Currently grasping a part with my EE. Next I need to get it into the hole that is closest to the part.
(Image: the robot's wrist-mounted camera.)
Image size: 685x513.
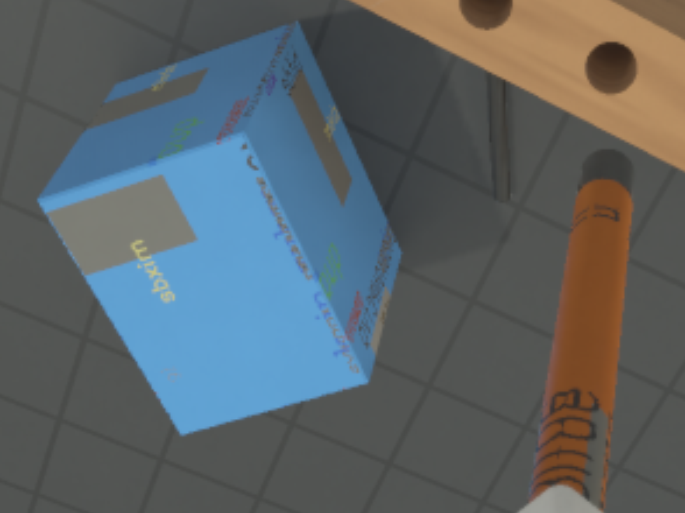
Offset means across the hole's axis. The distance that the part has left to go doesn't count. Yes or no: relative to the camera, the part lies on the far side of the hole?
Yes

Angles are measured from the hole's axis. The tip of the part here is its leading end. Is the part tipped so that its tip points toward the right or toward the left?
Its tip points toward the right.

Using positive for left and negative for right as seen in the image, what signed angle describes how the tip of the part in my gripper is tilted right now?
-2.4°

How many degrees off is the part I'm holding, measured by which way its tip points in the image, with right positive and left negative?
2.4°
